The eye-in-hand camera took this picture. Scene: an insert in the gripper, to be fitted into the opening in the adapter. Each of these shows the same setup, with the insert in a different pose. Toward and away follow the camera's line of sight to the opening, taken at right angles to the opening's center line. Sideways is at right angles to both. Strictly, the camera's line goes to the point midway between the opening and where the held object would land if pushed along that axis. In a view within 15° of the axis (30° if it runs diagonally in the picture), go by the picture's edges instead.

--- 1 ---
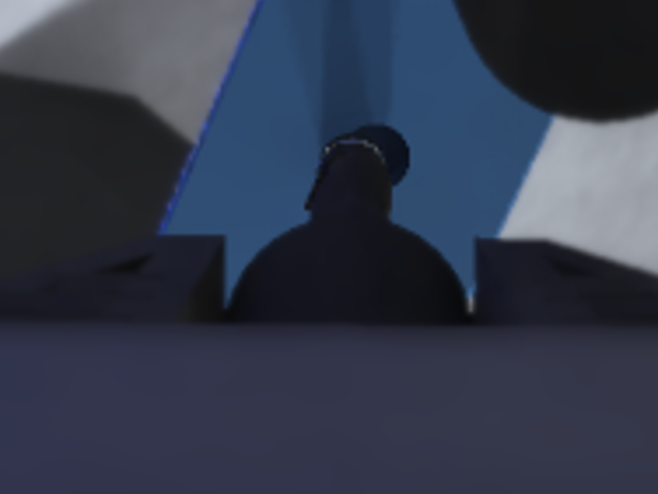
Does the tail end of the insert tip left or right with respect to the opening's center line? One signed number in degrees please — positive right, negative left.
0
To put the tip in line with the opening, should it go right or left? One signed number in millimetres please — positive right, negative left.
2.0
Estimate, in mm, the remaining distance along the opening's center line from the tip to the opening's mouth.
Can't tell exactly when looking along the axis: about 0 to 12 mm. A side view would settle it.

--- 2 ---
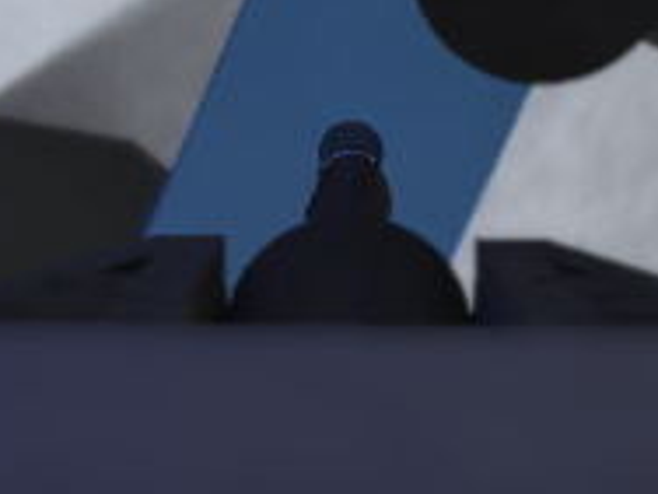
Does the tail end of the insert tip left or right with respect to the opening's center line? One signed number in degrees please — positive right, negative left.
0
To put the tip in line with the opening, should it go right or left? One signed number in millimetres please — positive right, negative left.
0.0
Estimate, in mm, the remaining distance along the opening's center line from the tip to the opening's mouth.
Can't tell exactly when looking along the axis: about 5 to 23 mm. A side view would settle it.

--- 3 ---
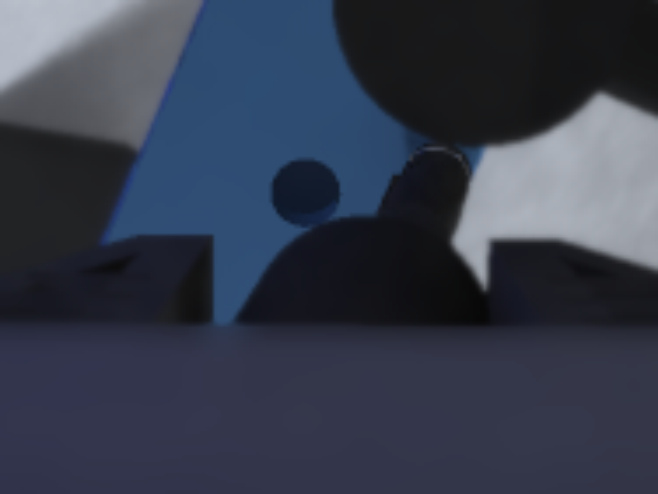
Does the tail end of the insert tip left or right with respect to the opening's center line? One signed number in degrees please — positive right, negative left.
-8
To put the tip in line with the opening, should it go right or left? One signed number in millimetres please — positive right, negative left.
-11.3
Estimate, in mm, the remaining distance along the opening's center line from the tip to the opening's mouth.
Can't tell exactly when looking along the axis: about 0 to 13 mm. A side view would settle it.

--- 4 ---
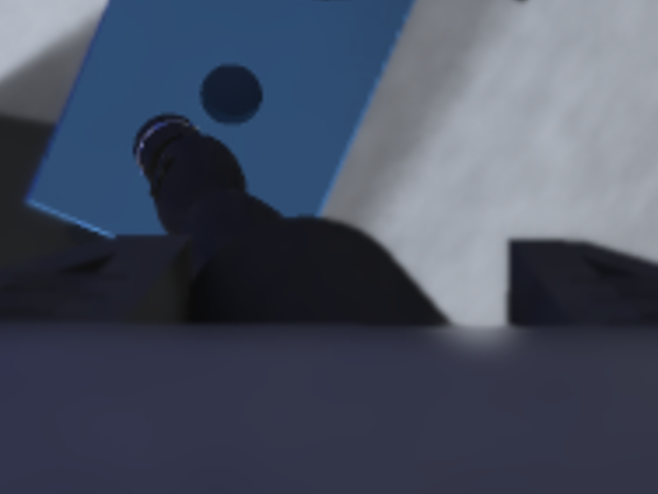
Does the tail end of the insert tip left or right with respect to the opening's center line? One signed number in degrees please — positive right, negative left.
15
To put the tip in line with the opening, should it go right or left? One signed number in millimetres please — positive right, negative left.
3.8
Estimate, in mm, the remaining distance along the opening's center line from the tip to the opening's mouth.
Can't tell exactly when looking along the axis: about 19 to 38 mm. A side view would settle it.

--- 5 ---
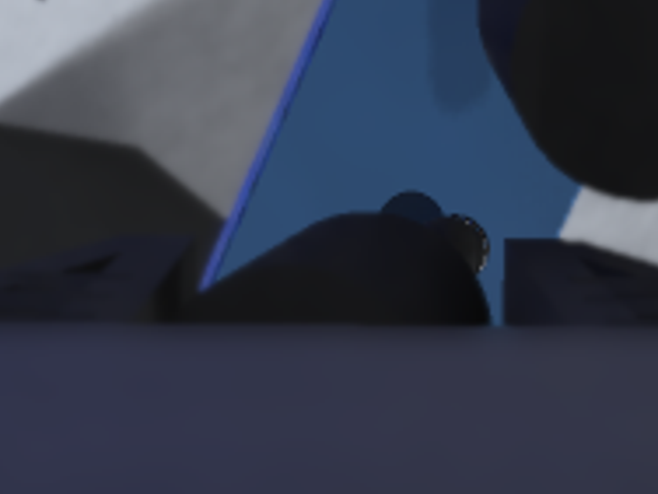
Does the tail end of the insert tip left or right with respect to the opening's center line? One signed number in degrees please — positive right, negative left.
-10
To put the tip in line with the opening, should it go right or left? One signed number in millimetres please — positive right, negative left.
-3.7
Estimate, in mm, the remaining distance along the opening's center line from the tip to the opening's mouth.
Can't tell exactly when looking along the axis: about 2 to 19 mm. A side view would settle it.

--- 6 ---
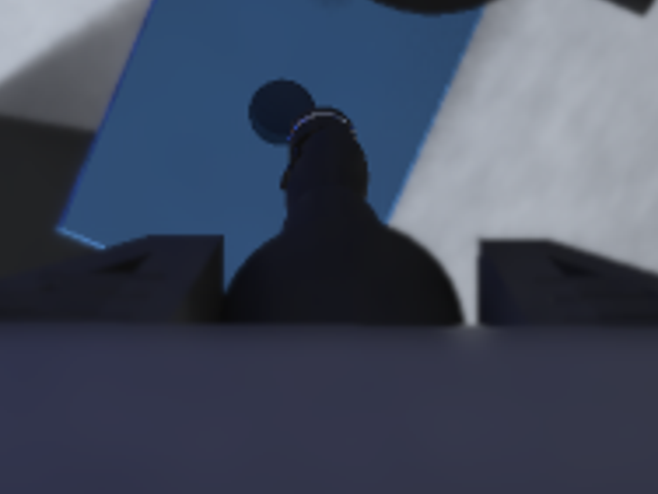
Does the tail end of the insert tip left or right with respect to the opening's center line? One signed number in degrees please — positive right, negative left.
2
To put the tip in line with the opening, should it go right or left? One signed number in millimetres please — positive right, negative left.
-3.5
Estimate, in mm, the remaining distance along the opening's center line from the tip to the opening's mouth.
Can't tell exactly when looking along the axis: about 2 to 19 mm. A side view would settle it.

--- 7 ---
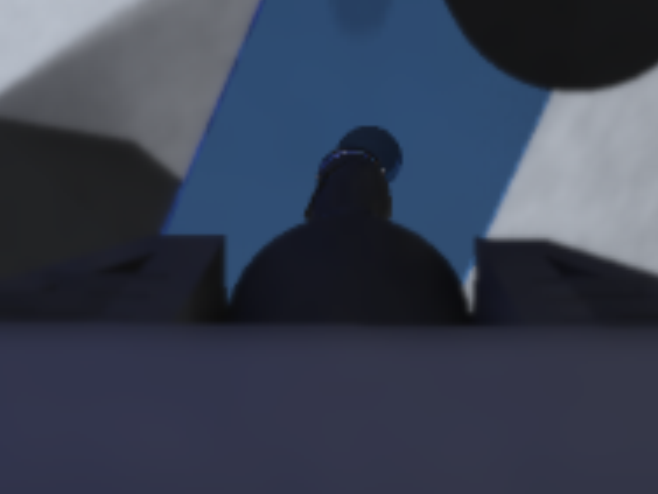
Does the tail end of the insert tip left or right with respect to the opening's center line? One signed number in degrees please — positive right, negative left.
0
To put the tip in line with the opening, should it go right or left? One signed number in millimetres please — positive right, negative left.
1.5
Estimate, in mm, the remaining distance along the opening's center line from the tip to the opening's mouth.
Can't tell exactly when looking along the axis: about 2 to 20 mm. A side view would settle it.

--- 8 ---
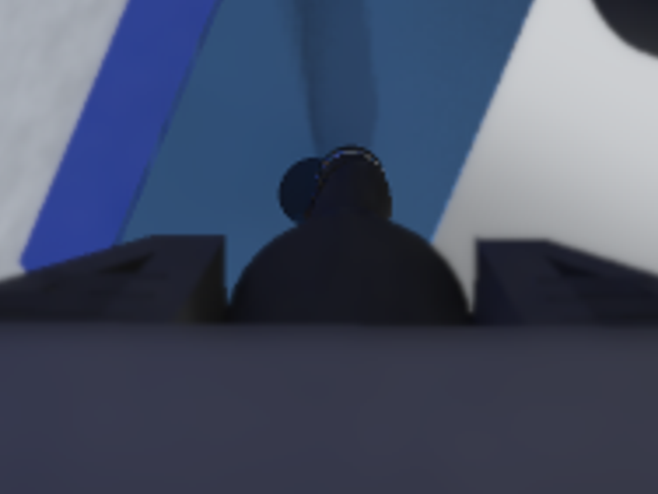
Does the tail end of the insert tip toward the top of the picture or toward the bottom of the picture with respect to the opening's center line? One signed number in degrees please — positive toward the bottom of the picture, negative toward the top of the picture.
11
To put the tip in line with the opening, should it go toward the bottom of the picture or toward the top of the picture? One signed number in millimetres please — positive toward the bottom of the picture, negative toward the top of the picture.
2.8
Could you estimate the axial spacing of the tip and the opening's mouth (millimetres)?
1.0
